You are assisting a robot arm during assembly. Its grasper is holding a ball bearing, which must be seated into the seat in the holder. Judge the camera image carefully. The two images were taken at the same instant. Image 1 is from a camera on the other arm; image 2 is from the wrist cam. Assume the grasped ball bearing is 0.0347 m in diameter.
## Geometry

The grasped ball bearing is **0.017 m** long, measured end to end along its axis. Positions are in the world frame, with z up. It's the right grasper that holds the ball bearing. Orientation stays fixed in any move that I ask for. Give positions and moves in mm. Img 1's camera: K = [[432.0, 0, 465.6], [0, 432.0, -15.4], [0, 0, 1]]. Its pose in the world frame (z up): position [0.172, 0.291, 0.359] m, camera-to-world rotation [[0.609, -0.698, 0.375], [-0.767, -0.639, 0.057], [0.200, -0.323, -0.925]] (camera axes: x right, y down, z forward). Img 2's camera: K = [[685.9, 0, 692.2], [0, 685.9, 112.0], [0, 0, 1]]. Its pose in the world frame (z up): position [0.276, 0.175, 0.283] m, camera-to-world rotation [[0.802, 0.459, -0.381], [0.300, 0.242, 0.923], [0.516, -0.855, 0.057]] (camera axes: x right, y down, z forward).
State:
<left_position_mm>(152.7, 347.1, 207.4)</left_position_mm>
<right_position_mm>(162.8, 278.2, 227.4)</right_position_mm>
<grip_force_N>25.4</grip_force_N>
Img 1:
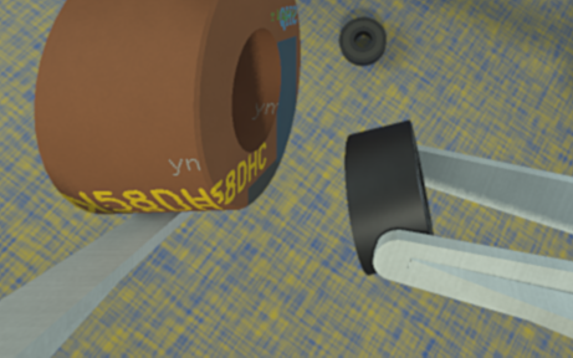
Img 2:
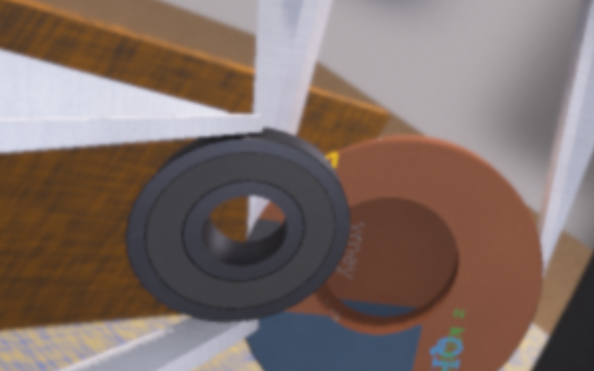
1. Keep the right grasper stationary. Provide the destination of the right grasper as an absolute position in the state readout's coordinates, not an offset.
(162.8, 278.2, 227.4)
